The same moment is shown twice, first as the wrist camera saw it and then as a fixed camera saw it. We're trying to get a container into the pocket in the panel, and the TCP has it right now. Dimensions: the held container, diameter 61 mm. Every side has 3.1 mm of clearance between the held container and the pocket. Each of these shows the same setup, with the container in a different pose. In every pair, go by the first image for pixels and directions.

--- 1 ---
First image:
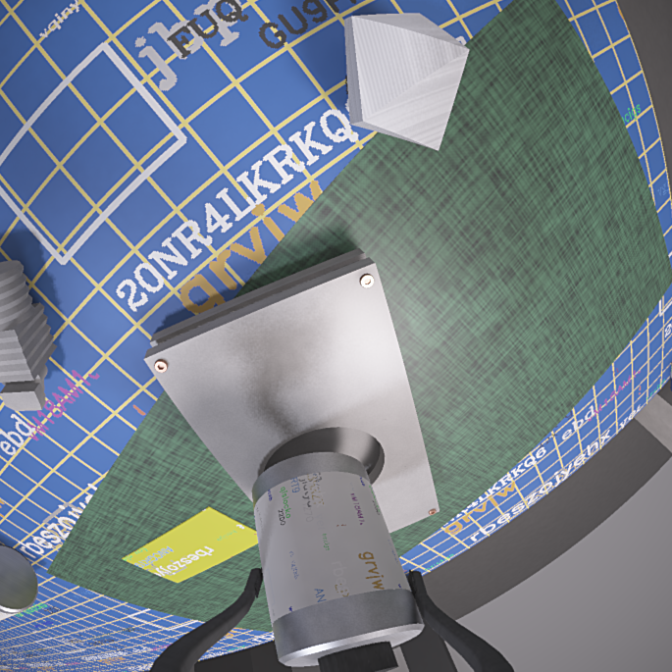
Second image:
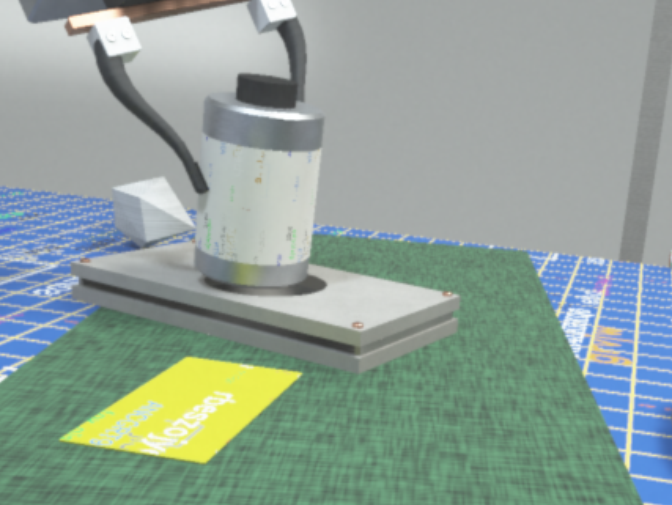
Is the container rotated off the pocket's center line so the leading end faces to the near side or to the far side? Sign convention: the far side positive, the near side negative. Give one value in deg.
-6
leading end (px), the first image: [309, 485]
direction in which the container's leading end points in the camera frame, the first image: [-0.23, -0.53, 0.82]

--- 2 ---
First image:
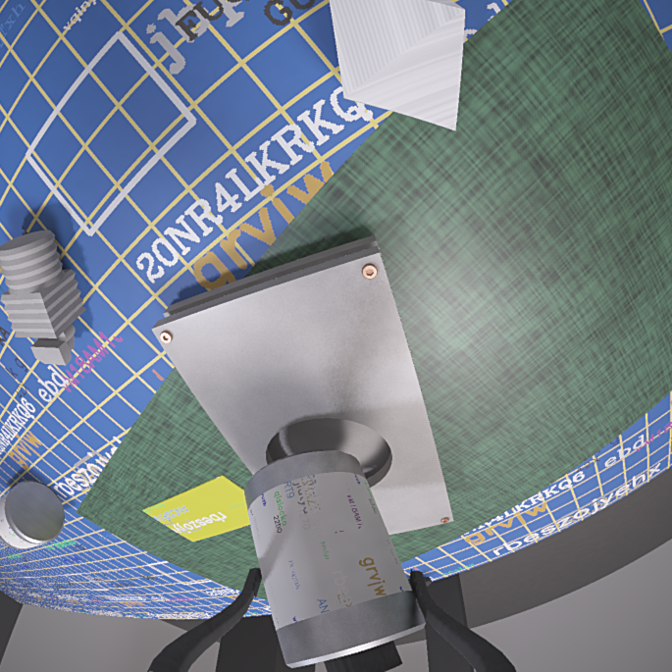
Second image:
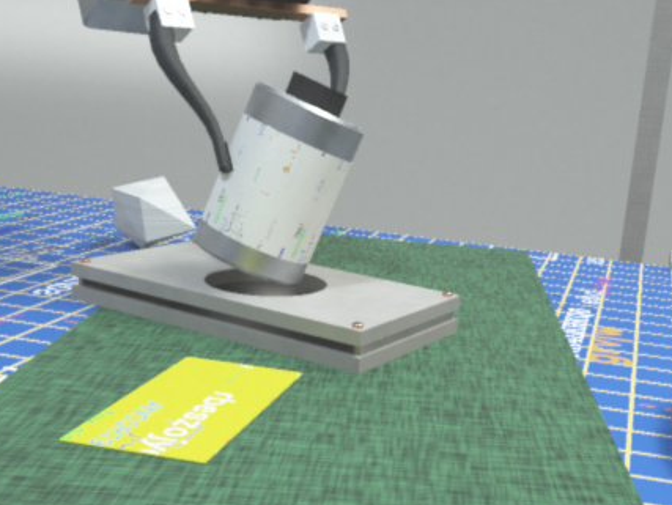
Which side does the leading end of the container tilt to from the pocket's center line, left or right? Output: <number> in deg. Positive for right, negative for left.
-19
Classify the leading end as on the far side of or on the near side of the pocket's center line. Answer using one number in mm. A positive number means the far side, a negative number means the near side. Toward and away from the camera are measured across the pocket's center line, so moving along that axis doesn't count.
+1
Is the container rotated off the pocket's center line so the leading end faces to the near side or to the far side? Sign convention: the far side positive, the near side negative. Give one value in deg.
-9
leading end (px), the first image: [302, 480]
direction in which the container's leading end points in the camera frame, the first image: [-0.29, -0.62, 0.73]

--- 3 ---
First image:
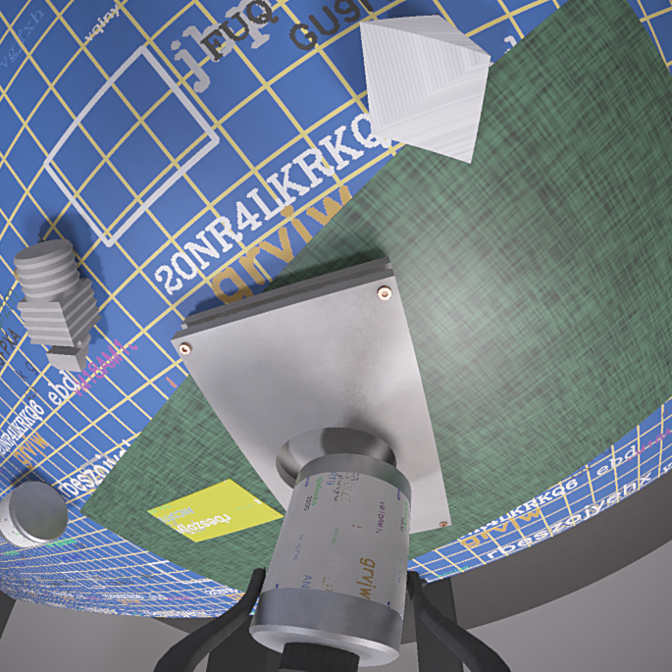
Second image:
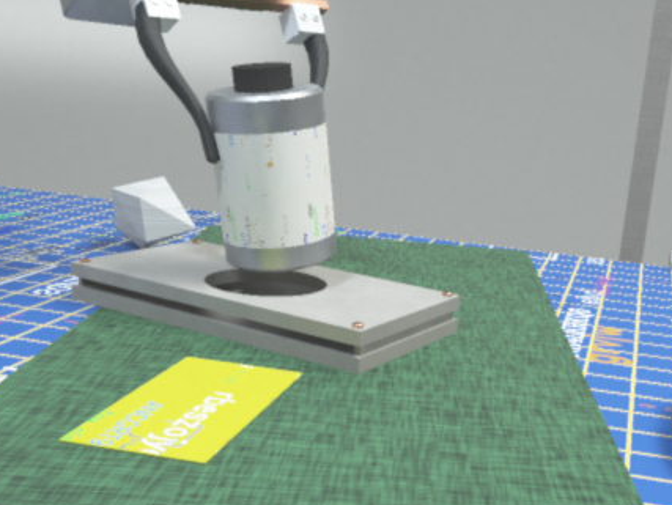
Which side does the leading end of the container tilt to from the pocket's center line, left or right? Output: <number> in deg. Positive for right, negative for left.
+9
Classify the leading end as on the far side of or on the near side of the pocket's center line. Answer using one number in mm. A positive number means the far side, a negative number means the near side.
0
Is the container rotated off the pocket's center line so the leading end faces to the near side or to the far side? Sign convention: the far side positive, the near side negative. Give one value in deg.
+1
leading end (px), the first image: [354, 487]
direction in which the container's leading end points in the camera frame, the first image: [0.18, -0.48, 0.86]

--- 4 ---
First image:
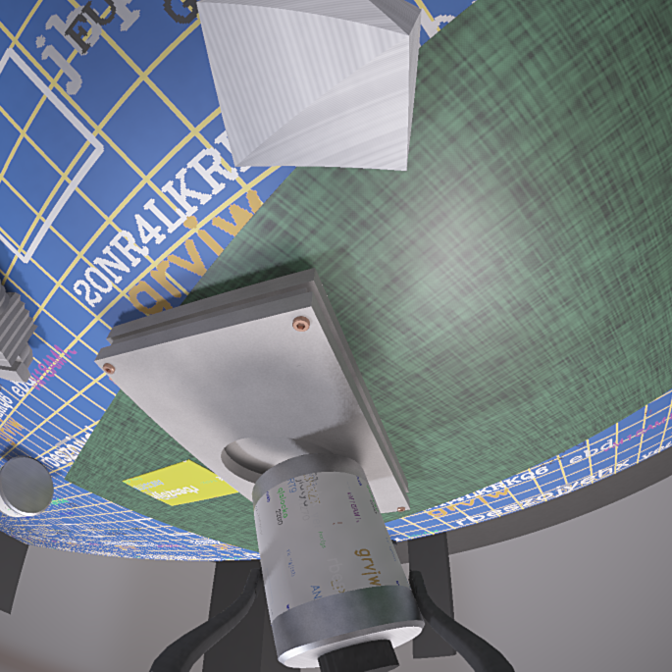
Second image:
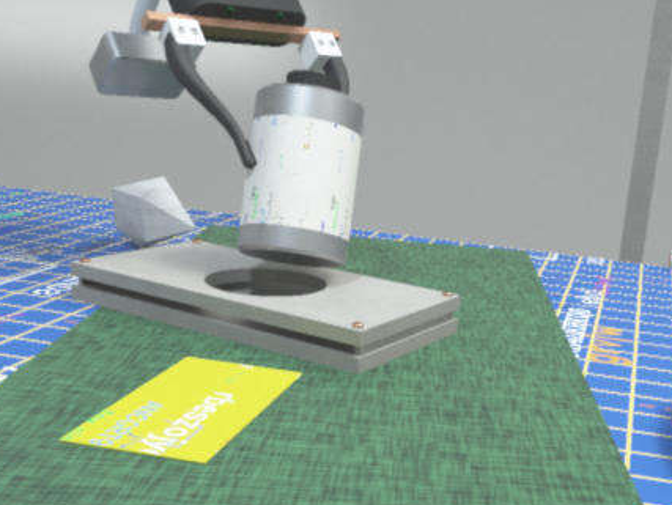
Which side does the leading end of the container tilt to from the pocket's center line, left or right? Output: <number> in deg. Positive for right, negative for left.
-13
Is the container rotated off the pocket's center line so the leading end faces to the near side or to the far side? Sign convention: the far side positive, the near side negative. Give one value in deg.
+14
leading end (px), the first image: [309, 488]
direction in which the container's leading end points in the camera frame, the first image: [-0.23, -0.48, 0.85]

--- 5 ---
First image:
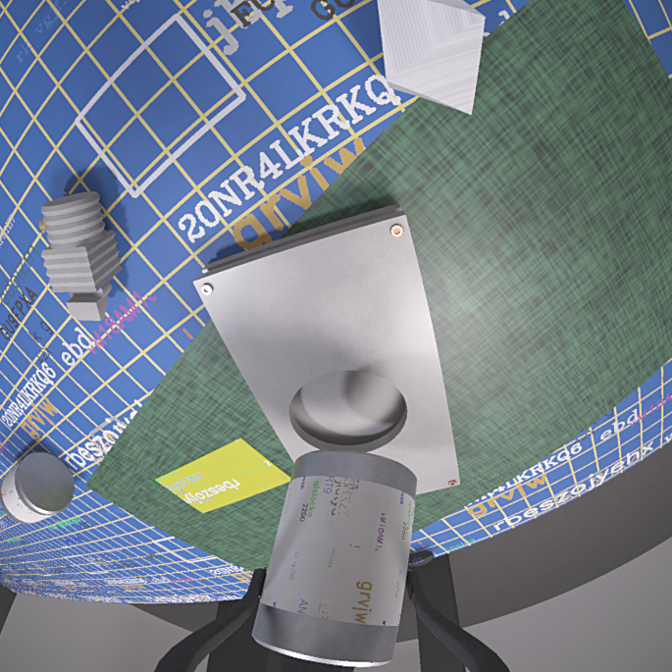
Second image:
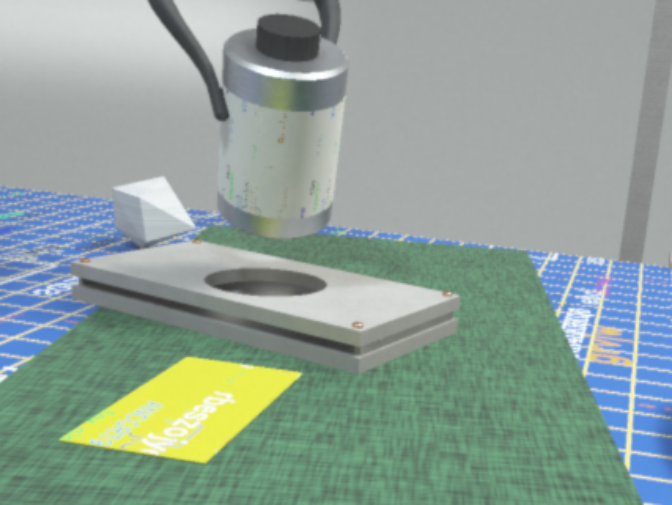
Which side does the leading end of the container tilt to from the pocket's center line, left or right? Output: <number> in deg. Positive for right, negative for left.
+10
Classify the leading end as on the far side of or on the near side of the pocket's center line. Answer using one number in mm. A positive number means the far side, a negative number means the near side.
+1
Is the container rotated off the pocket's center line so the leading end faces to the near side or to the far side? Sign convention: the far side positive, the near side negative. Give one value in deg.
-18
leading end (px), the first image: [355, 472]
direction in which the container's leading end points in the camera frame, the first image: [0.18, -0.74, 0.65]

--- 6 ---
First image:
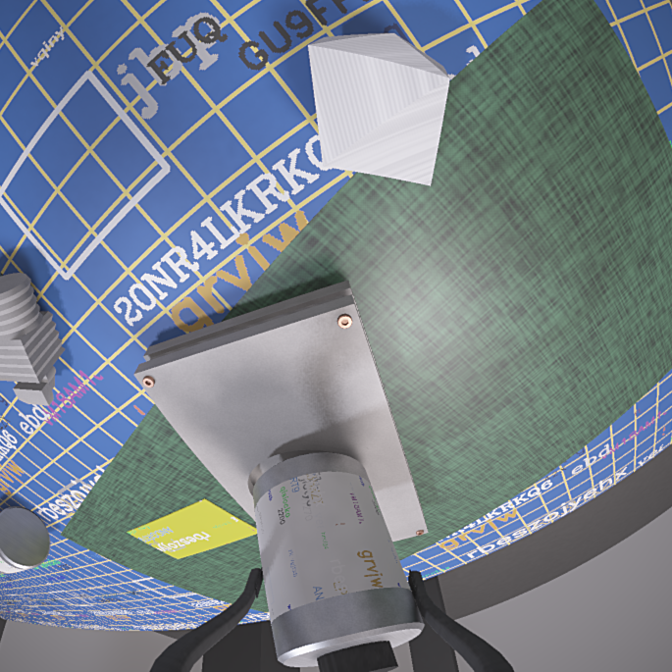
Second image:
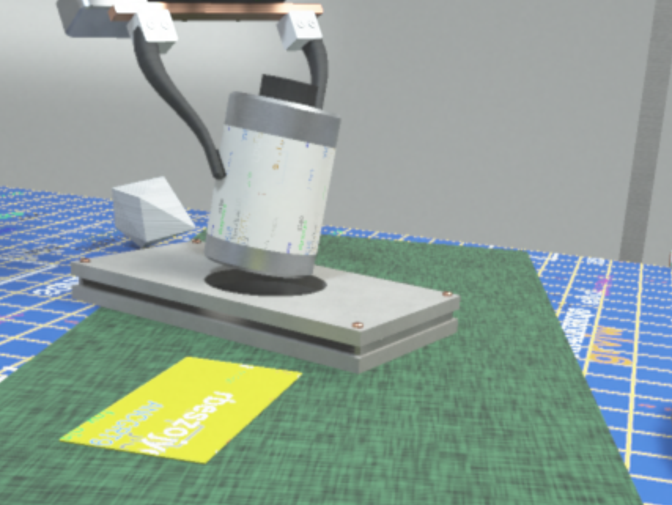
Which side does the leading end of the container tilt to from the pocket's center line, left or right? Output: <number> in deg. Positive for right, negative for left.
-9
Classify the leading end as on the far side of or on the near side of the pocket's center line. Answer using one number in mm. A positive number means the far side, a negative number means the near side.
-10
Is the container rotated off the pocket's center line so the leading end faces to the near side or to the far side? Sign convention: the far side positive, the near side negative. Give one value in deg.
0
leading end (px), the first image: [310, 486]
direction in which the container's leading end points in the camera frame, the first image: [-0.22, -0.50, 0.84]
